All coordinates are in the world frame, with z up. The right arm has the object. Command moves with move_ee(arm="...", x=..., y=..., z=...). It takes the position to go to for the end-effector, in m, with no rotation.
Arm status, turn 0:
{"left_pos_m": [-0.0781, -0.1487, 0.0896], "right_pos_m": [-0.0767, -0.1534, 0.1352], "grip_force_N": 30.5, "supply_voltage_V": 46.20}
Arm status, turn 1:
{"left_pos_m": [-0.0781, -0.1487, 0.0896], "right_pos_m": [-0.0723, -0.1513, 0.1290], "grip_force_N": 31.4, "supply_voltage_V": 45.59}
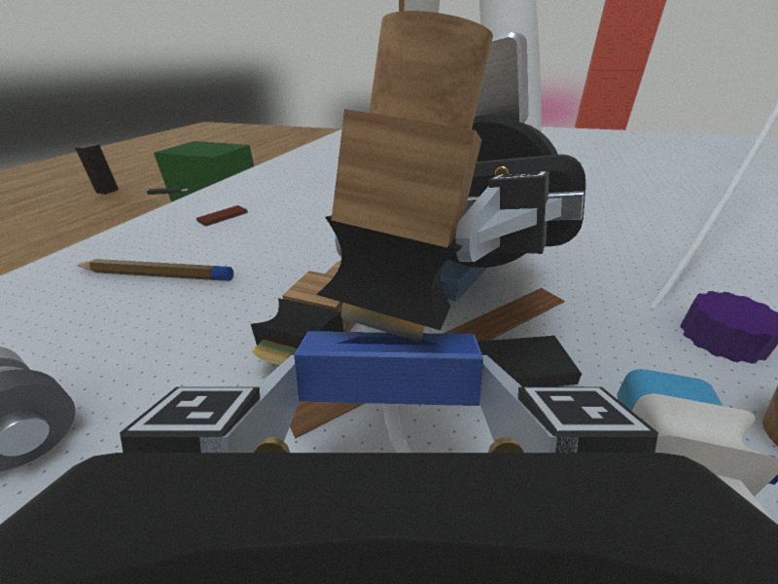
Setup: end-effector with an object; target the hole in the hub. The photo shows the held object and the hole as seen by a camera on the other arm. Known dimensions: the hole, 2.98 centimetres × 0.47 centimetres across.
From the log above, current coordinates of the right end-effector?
[-0.0723, -0.1513, 0.1290]
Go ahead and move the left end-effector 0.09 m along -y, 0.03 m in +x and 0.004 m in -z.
move_ee(arm="left", x=-0.0481, y=-0.2387, z=0.0856)
